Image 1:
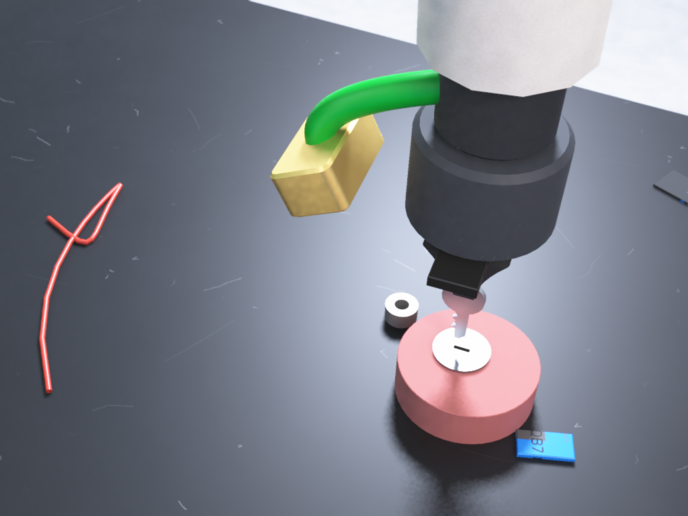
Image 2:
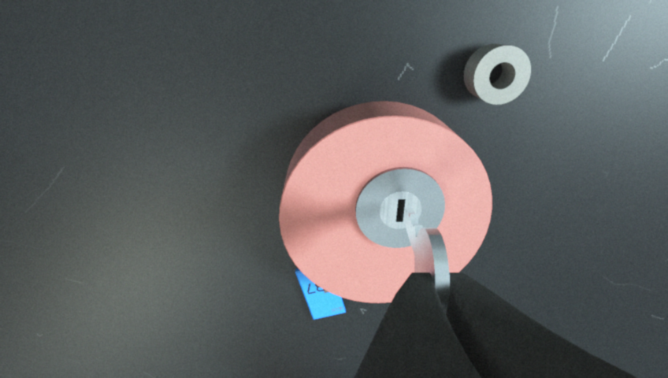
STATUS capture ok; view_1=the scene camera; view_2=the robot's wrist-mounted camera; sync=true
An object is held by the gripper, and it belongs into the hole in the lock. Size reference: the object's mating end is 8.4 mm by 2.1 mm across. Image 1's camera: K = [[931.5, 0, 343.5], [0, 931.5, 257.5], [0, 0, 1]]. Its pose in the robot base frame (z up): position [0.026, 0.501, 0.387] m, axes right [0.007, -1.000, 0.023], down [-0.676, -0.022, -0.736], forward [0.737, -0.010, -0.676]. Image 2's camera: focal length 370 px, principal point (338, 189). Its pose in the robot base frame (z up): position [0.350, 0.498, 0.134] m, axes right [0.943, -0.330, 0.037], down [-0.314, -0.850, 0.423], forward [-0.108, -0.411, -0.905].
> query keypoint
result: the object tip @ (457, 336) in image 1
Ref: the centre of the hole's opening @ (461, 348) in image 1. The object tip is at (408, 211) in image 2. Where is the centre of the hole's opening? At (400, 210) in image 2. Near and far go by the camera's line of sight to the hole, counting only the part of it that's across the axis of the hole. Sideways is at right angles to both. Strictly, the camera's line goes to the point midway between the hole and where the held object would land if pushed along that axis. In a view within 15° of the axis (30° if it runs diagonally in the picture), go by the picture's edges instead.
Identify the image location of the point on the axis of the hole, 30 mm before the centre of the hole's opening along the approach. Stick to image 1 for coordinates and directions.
(468, 308)

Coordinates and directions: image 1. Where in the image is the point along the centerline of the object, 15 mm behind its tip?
(460, 317)

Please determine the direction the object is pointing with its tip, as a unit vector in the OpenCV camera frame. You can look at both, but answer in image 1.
[-0.02, 0.71, 0.71]

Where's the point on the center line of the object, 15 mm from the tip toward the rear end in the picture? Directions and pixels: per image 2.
(417, 237)

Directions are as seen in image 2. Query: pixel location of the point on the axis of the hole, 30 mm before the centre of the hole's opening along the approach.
(421, 264)

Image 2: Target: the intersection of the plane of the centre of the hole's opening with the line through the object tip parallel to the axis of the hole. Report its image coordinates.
(404, 201)

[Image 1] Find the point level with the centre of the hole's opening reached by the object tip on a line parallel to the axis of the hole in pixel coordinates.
(455, 345)

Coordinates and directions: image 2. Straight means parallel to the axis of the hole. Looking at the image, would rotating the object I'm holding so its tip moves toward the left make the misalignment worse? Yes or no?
No

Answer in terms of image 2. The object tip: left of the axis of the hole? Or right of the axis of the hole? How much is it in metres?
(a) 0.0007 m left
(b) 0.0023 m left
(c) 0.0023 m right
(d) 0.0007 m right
c

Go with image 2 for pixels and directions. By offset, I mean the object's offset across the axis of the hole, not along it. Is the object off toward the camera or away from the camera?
toward the camera
